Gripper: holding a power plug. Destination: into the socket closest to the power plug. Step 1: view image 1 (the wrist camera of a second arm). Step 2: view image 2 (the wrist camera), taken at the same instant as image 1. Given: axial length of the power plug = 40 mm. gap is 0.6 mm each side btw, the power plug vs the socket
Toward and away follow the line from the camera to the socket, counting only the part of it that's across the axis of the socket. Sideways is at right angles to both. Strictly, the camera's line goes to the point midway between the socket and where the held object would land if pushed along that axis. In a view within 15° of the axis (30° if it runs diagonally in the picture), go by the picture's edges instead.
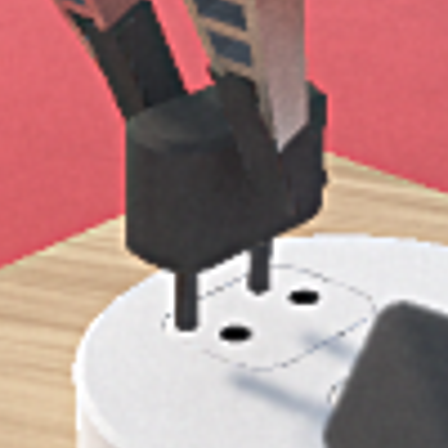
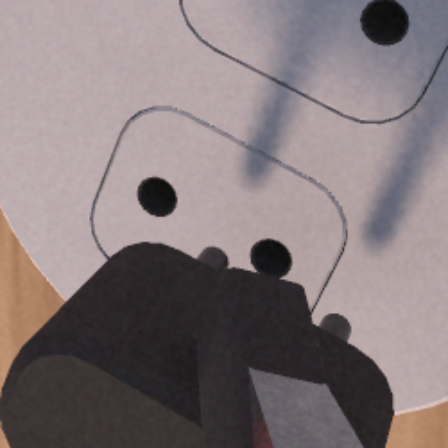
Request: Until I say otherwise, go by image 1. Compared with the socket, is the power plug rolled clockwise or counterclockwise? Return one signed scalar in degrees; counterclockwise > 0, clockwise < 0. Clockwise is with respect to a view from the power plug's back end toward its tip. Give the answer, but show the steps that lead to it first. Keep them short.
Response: Across its tip, its midline runs from [214, 304] to [231, 312]
Matched to the socket, that would run from [214, 304] to [231, 312]
So it's rolled about 0°
Answer: 0
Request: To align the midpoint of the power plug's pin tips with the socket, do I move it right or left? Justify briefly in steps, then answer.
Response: Tip at [223, 308], socket at [270, 315]
Gap along the axis ≈ 6.2 mm
Pushed straight in, it lands at [223, 338]
Its miss has a component of 47.4 px left
Scale that way ≈ 5.46 px/mm
Offset = 47.4 / 5.46 = 8.7 mm
Answer: Right
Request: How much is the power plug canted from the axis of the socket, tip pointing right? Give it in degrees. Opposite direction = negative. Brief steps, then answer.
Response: Tip at [223, 308]
30 mm back along its center line: [227, 157]
If it were straight, that would be at [221, 155]
The difference has a component of 5.6 px right
At about 5.81 px/mm, that's 5.6 / 5.81 = 1.0 mm
Its back end leans asin(1.0 / 30) = 2° that way, so its tip points left
Answer: -2
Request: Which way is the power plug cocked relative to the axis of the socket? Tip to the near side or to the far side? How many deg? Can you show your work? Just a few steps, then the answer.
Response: If it were straight, the power plug would be seen about 62° from end-on
It's seen about 60° from end-on
Its back end leans 62 - 60 = 2° to the near side, so its tip points to the far side
Answer: Far side, 2 degrees
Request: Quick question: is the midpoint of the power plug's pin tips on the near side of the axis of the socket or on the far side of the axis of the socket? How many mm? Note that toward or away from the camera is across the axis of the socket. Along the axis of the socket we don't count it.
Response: Near side, 8.9 mm
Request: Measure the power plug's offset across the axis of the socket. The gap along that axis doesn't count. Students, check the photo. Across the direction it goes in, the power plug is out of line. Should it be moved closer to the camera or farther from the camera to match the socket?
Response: Farther
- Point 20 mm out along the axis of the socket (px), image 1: [271, 217]
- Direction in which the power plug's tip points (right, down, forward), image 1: [-0.06, 0.90, 0.43]
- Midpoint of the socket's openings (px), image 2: [213, 227]
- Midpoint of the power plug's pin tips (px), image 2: [275, 292]
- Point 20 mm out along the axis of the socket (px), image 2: [158, 298]
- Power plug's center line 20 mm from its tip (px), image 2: [229, 372]
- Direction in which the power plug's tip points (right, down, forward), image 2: [0.26, -0.23, 0.94]
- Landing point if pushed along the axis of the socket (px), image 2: [287, 270]
